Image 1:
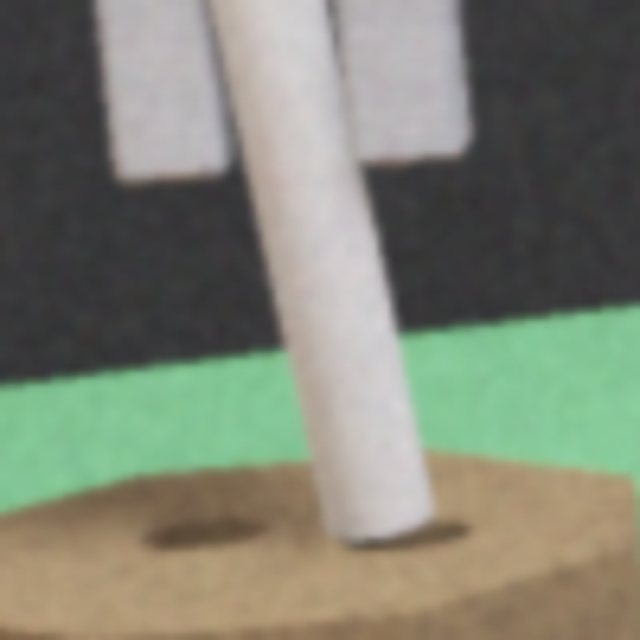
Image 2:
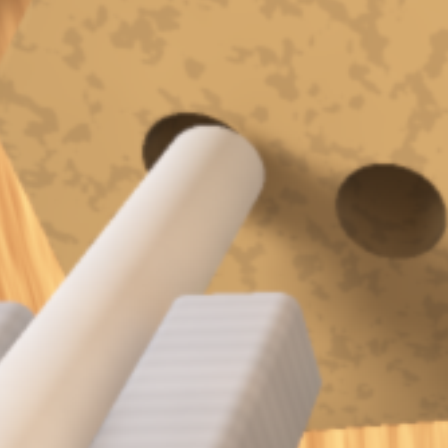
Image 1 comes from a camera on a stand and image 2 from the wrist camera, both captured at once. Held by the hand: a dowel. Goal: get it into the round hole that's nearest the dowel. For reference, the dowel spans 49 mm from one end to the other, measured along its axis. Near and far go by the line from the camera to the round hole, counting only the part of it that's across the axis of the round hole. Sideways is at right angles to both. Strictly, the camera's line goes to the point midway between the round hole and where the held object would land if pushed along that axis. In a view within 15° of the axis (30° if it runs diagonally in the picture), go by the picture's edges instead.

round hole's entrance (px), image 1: (405, 535)
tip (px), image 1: (380, 521)
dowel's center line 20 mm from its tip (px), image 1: (327, 276)
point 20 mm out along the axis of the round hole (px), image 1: (378, 282)
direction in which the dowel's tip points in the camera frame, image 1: [0.16, 0.91, 0.37]
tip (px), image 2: (216, 169)
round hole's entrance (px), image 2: (200, 164)
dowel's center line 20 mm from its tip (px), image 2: (147, 273)
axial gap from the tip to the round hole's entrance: 1.3 mm
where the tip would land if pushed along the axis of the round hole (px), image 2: (220, 162)
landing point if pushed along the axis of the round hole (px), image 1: (381, 537)
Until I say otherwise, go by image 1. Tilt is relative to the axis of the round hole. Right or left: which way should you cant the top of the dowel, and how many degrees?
Right, 6 degrees
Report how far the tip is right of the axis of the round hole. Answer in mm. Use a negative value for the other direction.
-1.9
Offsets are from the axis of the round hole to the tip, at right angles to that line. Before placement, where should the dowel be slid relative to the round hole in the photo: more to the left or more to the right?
It should be slid more to the right.
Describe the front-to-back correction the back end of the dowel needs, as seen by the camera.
Leaning away from the camera
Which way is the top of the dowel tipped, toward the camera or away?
toward
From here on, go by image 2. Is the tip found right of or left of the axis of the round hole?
right
